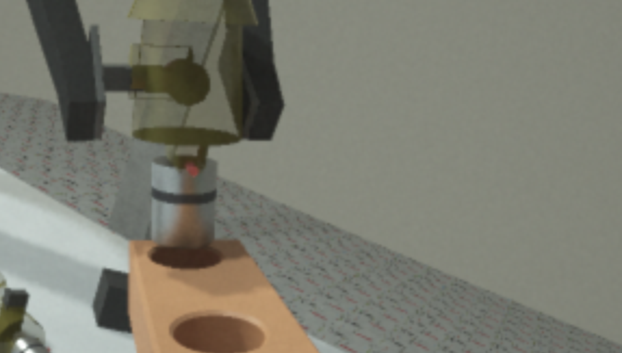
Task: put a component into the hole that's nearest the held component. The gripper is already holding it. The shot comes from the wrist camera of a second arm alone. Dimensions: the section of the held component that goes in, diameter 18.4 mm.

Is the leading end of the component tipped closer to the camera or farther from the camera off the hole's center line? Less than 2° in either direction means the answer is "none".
none
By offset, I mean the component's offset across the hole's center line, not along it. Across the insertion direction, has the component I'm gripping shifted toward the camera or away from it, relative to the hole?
It has shifted away from the camera.
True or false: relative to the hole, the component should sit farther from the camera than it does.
False
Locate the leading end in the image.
[182, 239]
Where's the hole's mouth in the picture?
[185, 255]
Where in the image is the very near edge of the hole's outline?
[185, 268]
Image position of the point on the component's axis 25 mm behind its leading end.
[185, 154]
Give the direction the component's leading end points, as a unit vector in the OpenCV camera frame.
[-0.07, 0.98, 0.19]
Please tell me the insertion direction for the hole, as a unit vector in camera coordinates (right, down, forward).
[-0.07, 0.98, 0.19]
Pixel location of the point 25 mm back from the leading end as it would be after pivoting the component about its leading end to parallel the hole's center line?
[185, 154]
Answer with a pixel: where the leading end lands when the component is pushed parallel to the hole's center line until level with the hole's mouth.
[181, 247]
